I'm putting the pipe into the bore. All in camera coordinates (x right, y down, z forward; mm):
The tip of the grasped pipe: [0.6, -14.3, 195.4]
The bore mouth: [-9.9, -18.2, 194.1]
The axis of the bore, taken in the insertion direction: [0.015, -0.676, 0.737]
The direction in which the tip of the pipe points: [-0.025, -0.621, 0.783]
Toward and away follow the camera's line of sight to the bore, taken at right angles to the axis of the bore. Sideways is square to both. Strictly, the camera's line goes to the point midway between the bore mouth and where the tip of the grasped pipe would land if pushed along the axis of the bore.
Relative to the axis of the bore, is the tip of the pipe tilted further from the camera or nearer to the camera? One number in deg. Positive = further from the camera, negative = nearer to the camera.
4
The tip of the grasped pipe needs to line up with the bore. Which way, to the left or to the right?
Left
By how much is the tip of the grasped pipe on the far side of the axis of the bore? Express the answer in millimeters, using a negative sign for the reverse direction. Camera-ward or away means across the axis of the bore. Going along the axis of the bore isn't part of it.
3.1
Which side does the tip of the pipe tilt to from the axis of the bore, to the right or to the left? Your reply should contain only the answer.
Left
